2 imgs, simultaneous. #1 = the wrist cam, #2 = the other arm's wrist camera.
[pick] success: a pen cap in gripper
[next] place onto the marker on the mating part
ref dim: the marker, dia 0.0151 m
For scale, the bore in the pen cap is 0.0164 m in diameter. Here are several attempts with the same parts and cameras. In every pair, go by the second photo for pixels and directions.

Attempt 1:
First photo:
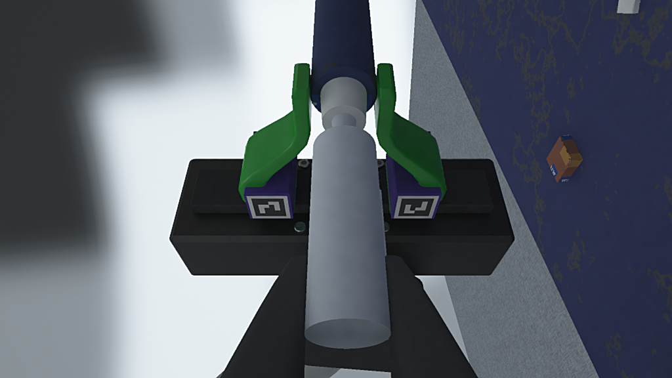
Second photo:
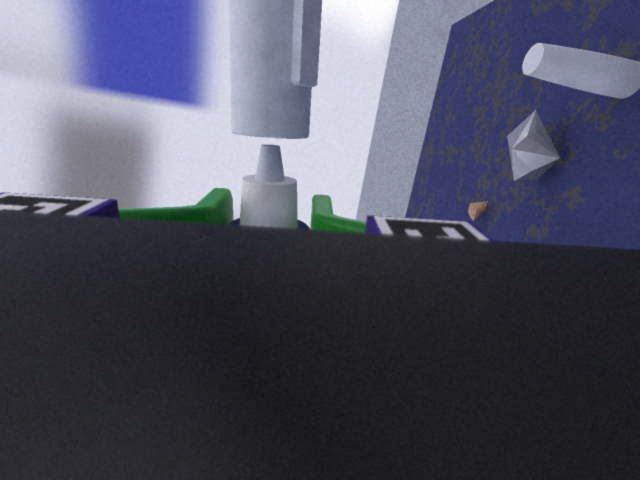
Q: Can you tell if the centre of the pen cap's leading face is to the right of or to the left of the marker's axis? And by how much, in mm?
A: 0 mm
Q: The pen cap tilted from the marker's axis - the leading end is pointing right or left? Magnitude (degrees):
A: 0 degrees
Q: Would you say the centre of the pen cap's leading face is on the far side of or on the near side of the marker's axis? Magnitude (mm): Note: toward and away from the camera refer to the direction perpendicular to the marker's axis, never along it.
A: 0 mm
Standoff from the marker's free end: 2 mm

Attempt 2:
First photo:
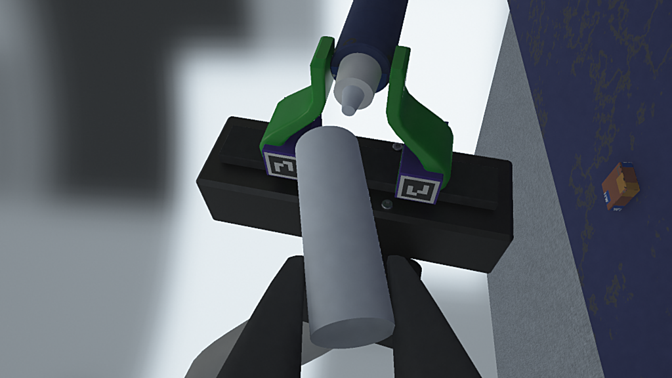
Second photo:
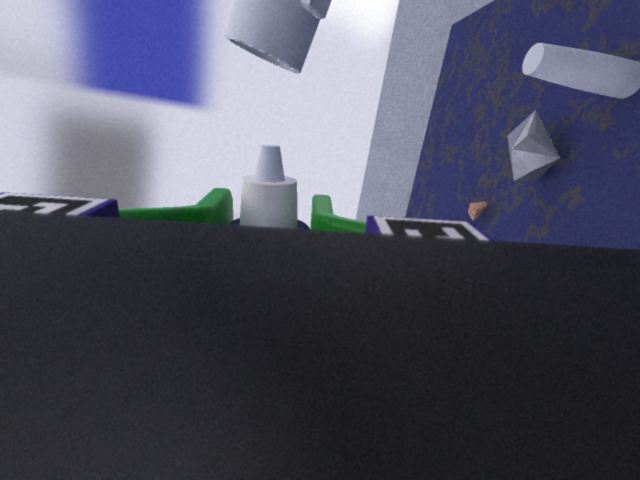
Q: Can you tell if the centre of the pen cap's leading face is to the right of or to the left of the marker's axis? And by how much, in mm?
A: 2 mm left
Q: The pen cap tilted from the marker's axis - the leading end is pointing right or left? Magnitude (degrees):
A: 19 degrees left
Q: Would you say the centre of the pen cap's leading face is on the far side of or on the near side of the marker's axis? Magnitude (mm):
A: 3 mm to the far side
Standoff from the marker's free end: 19 mm

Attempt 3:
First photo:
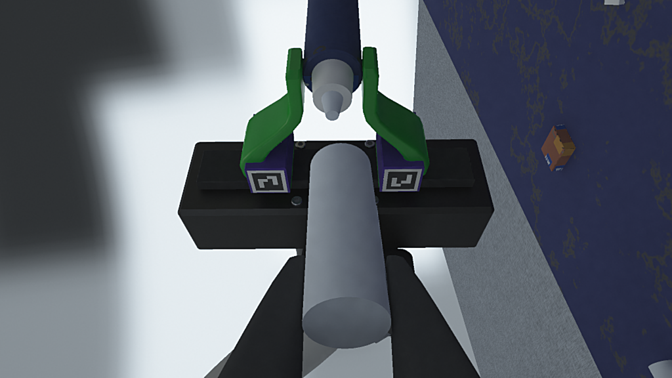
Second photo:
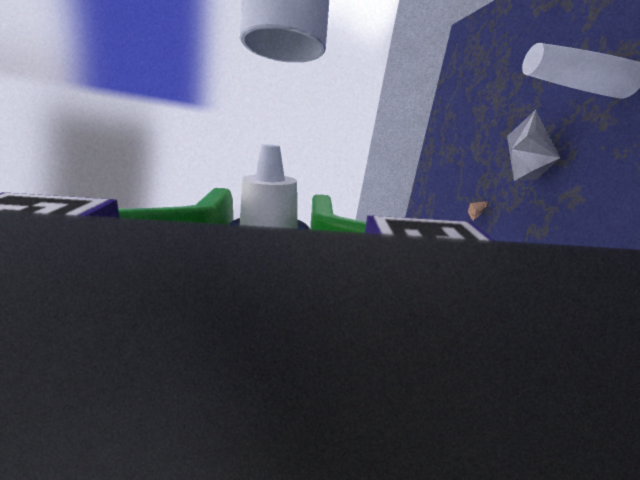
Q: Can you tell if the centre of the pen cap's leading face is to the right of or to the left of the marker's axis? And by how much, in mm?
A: 2 mm right
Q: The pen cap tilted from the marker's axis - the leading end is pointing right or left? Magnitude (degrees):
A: 2 degrees left
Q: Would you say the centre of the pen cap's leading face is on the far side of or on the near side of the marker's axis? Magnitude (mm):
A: 2 mm to the near side
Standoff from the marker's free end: 21 mm
